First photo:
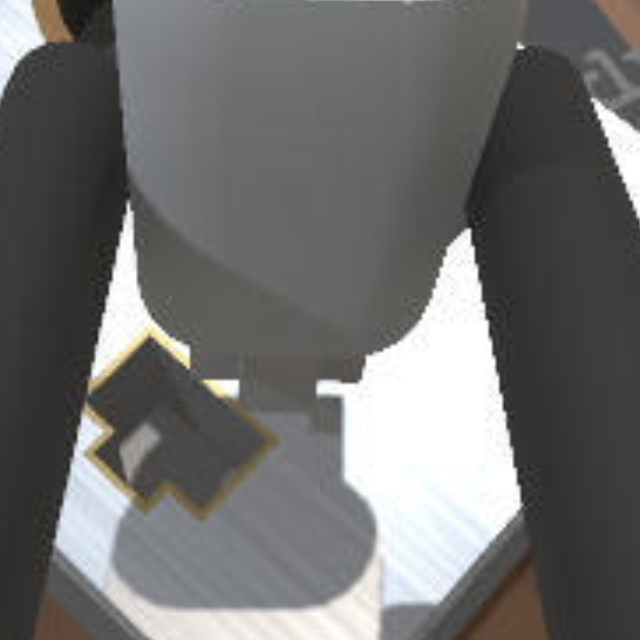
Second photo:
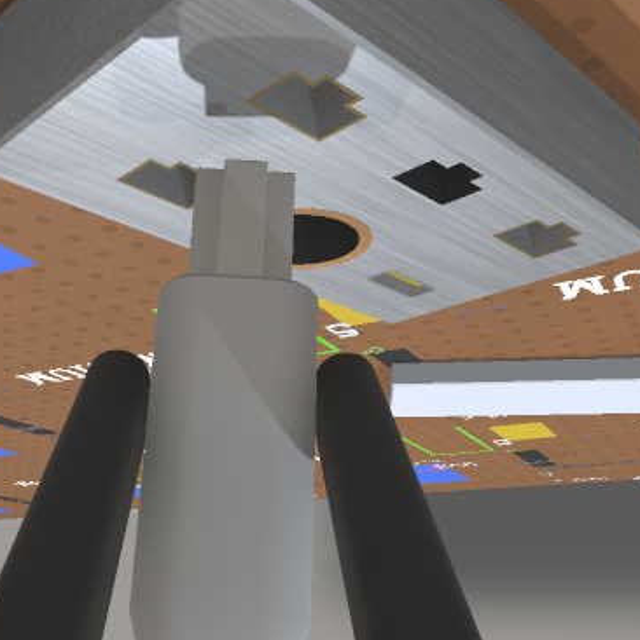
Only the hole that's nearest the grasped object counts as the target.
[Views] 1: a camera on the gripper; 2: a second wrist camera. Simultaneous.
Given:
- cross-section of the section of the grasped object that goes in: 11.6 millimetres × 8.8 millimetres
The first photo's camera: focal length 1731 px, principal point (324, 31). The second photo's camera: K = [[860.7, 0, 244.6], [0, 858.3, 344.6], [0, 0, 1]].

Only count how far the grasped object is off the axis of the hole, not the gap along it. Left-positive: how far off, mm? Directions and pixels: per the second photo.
7.4 mm
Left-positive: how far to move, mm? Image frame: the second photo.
-7.4 mm
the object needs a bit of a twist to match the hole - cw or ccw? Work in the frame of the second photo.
cw
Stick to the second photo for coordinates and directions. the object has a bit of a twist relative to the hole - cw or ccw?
ccw
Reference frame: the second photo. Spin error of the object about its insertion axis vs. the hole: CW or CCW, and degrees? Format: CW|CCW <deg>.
CCW 42
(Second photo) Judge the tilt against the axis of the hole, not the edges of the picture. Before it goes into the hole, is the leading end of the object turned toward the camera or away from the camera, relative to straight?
away
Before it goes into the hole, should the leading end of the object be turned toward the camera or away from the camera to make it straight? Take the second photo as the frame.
toward
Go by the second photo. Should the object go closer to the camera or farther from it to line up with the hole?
Closer
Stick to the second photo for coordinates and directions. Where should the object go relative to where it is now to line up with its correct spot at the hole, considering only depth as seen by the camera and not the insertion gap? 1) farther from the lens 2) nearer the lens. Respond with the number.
2
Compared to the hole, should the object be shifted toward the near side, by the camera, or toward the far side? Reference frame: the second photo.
Toward the near side, 3.0 mm.
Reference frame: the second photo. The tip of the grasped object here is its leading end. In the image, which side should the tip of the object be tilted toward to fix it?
Left
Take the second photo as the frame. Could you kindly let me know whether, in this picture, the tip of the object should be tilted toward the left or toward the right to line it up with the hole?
The tip should be tilted toward the left.
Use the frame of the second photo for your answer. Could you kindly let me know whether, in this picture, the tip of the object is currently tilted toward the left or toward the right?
The tip is tilted toward the right.
